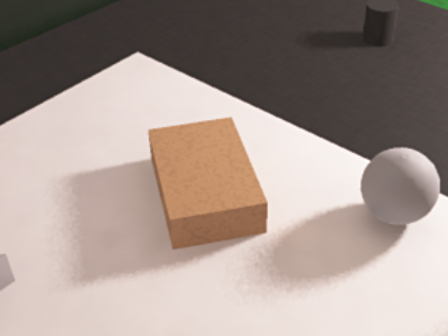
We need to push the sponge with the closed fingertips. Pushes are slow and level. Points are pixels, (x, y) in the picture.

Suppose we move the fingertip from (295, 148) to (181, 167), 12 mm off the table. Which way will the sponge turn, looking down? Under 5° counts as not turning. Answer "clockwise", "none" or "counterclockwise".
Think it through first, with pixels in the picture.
In the picture, it goes mostly left.
The center of mass is at (204, 178).
The push's line passes above the center of mass.
Pushing left, above the center of mass, turns it counterclockwise.
Answer: counterclockwise
